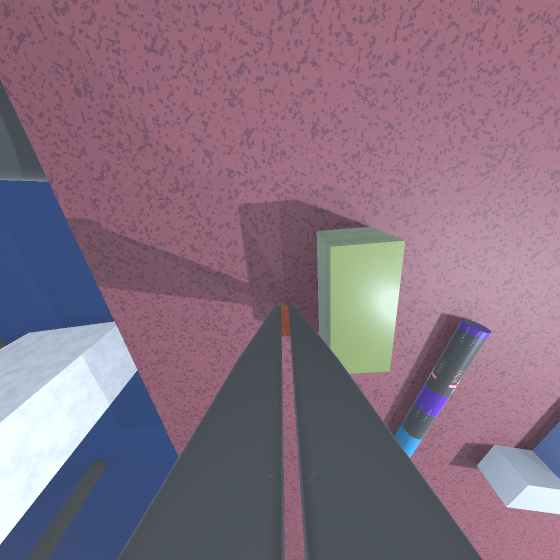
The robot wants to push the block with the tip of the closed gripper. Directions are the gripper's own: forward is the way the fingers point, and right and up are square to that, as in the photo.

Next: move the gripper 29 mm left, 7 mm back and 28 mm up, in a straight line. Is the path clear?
Yes
